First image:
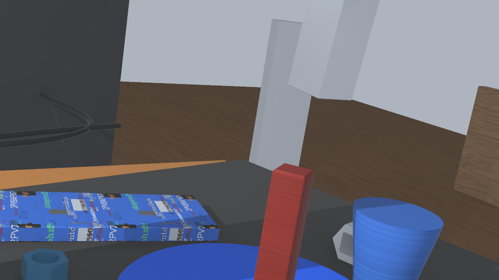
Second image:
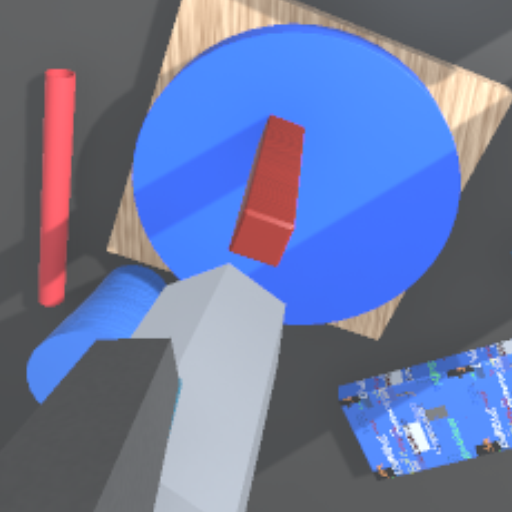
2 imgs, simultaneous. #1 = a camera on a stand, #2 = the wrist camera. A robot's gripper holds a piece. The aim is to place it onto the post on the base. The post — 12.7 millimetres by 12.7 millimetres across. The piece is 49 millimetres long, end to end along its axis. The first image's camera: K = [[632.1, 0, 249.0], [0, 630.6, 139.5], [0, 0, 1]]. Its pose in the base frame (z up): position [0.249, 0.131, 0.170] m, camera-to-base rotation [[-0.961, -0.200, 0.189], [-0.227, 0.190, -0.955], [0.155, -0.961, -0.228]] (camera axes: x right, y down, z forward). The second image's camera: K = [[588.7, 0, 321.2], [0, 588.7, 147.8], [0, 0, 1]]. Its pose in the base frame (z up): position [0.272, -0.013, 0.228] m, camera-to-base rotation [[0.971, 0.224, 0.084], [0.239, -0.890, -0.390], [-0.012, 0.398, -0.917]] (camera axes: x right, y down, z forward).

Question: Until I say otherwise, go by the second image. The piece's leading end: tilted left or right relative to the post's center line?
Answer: right
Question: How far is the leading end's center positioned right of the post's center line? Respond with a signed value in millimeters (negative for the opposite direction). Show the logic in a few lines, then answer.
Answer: Leading end at [222, 325], post at [260, 240]
Gap along the axis ≈ 31.2 mm
Pushed straight on, it lands at [244, 236]
Its miss has a component of 16.7 px left
Scale that way ≈ 4.27 px/mm
Offset = 16.7 / 4.27 = 3.9 mm
Answer: -3.9
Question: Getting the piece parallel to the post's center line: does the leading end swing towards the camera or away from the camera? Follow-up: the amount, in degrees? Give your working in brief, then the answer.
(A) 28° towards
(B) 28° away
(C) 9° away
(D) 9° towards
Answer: Leading end at [222, 325]
30 mm back along its center line: [174, 439]
If it were straight, that would be at [186, 470]
The difference has a component of 25.1 px towards the camera
At about 5.08 px/mm, that's 25.1 / 5.08 = 4.9 mm
Its rear end leans asin(4.9 / 30) = 9° that way, so its leading end points away from the camera
Answer: D
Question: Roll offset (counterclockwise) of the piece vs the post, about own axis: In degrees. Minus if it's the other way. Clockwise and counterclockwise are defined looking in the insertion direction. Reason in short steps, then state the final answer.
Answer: Across its leading end, its midline runs from [163, 316] to [281, 334]
Matched to the post, that would run from [166, 303] to [277, 347]
So it's rolled about 14° counterclockwise
Answer: 14
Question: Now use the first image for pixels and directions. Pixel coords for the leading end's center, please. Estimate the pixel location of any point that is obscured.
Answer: [320, 87]
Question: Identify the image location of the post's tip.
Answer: [294, 169]
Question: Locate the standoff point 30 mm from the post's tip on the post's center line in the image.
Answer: [308, 88]
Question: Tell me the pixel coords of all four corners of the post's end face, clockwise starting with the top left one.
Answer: [275, 168], [284, 163], [312, 170], [304, 176]
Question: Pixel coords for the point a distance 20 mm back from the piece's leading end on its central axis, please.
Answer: [334, 32]
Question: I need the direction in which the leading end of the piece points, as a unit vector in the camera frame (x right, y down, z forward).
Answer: [-0.20, 0.90, 0.40]
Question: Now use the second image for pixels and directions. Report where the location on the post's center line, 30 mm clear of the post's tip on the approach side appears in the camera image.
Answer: [243, 326]
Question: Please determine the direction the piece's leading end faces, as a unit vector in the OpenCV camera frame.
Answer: [0.05, -0.23, 0.97]
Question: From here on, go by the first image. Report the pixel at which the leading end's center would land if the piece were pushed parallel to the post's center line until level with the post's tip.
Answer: [304, 171]
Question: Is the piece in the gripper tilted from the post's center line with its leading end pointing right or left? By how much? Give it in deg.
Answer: 4° left
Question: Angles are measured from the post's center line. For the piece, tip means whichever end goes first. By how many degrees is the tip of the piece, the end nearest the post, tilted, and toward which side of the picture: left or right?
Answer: 4° to the left
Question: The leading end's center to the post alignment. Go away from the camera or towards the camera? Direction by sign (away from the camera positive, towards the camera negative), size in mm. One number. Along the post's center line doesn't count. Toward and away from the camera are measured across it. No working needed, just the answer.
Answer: 0.7
